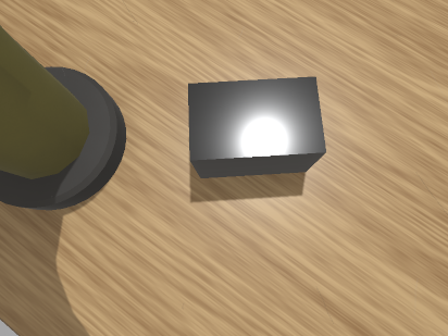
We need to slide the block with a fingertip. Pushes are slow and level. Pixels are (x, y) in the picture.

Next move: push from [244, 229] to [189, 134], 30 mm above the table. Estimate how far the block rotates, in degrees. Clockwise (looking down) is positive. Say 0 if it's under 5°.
40
